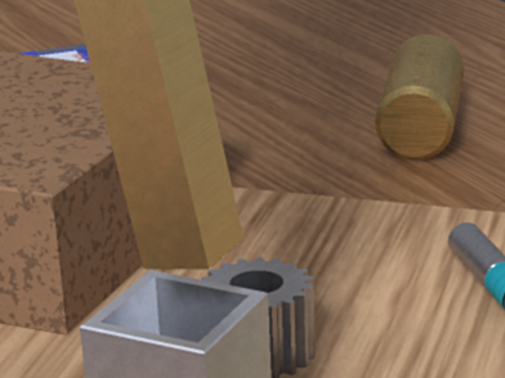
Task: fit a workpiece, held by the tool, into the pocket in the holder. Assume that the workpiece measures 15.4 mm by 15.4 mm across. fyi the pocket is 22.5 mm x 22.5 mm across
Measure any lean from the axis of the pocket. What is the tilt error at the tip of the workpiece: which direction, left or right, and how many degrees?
Right, 9°
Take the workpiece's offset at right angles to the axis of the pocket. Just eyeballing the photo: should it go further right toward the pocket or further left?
It should go further left.
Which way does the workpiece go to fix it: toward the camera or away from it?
Toward the camera, 1.8 mm.
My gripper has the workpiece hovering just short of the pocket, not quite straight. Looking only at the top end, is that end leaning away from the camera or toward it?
Away from the camera.
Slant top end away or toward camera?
toward
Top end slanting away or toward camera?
away
